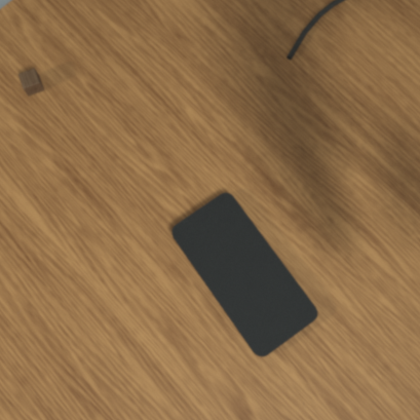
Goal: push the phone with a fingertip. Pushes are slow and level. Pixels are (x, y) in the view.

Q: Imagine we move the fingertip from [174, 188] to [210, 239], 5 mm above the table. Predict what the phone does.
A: It slides along with almost no turn.
